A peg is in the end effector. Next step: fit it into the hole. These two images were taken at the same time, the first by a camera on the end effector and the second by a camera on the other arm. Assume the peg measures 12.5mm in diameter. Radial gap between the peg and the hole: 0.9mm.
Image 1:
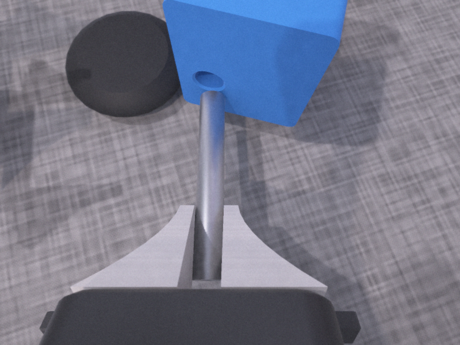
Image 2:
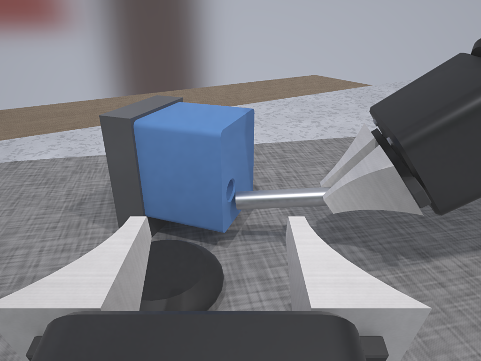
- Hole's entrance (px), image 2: (231, 190)

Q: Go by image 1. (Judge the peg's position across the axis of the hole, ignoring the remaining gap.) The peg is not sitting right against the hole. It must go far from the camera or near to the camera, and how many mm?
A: Near to the camera, by 8.1 mm.

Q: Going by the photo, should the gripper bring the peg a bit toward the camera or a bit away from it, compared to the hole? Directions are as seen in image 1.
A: A bit toward the camera, 8.1 mm.
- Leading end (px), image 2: (237, 200)
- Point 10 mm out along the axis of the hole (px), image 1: (203, 99)
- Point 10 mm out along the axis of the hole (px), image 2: (244, 192)
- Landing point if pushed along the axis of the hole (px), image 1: (214, 92)
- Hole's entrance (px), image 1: (208, 81)
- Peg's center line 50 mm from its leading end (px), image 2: (310, 197)

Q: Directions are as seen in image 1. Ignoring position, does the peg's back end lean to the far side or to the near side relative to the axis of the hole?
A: Near side

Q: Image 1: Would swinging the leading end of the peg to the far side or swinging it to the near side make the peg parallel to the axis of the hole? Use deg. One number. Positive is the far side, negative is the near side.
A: -9
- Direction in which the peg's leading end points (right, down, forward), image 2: [-0.99, 0.05, 0.15]
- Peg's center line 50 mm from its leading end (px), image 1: (210, 192)

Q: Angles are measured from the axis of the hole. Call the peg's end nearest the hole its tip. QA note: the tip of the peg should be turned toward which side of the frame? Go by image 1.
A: Right

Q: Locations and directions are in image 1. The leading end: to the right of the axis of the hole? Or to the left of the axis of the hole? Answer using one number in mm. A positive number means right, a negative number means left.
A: 4.1

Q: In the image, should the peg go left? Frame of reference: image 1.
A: Yes
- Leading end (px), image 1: (212, 98)
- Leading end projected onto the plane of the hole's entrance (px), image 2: (232, 199)

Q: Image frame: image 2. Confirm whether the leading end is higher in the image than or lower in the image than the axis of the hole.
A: Lower
